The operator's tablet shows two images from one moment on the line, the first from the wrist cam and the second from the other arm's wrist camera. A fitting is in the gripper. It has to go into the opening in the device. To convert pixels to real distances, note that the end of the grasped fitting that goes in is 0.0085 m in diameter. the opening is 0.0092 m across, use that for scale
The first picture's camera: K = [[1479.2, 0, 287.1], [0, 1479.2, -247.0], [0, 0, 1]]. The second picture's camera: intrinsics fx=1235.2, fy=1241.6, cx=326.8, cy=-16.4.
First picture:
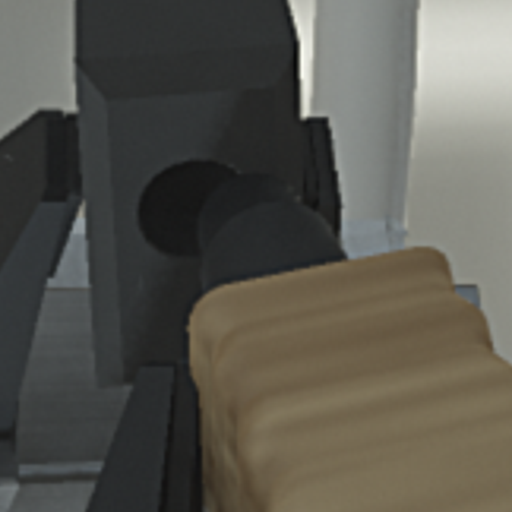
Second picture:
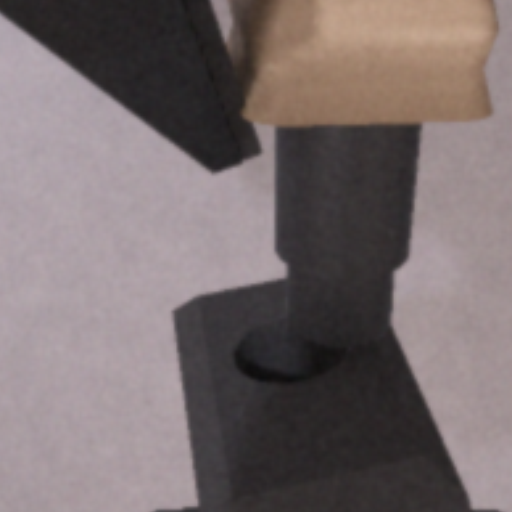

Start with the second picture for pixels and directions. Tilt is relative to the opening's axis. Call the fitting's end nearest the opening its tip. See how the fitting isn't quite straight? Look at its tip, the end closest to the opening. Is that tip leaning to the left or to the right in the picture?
Left
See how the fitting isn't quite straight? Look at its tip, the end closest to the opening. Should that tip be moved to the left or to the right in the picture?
Right
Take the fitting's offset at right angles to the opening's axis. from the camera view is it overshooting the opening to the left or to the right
to the right
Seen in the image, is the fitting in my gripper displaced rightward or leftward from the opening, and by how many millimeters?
Rightward, 4.0 mm
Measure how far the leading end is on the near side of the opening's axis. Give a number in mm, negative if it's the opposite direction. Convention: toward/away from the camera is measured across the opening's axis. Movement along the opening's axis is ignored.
-0.3
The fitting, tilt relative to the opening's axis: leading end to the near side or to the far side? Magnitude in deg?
near side, 2.7°
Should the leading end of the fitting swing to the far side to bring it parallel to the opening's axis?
yes
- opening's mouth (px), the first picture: (196, 210)
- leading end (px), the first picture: (247, 218)
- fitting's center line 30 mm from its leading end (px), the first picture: (376, 489)
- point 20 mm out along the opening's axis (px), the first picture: (215, 386)
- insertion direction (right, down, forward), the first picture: [-0.12, -0.30, 0.95]
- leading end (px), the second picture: (338, 320)
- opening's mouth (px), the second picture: (291, 346)
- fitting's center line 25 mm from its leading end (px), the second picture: (353, 16)
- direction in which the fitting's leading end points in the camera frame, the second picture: [-0.04, 0.97, 0.24]
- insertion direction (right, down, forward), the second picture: [0.11, 0.95, 0.29]
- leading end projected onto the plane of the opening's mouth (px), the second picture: (340, 337)
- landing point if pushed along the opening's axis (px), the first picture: (245, 207)
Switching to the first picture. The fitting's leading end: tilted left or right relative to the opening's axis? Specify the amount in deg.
left, 9.6°
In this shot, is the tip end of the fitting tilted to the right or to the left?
It's tilted to the left.
